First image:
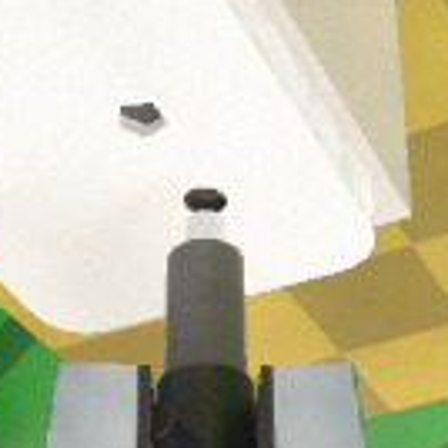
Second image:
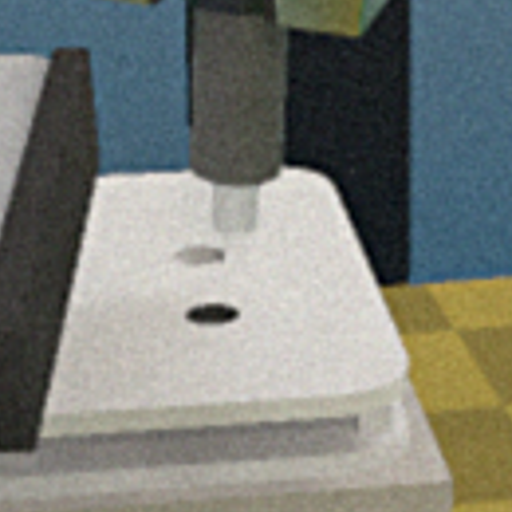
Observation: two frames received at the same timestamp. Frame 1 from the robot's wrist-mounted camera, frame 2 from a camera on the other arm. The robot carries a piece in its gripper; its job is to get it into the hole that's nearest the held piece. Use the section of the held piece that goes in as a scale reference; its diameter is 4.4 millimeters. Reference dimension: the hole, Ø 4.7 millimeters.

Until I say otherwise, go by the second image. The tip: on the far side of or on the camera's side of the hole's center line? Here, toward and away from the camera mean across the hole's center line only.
far side

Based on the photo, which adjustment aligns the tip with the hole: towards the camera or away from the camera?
towards

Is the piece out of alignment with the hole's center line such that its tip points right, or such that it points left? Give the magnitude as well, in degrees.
left, 3°

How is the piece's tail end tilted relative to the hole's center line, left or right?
right
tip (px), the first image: (205, 222)
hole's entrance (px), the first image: (205, 201)
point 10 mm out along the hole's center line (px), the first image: (200, 268)
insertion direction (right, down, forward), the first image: [0.06, -0.74, 0.67]
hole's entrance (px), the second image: (212, 314)
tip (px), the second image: (234, 226)
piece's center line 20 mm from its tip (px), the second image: (241, 21)
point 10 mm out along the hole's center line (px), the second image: (210, 213)
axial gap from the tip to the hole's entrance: 7 mm
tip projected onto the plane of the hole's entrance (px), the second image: (236, 296)
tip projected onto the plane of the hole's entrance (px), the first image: (209, 175)

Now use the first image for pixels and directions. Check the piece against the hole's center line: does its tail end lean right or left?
right

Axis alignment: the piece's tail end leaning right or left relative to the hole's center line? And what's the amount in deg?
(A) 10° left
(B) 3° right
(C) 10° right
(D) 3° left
B
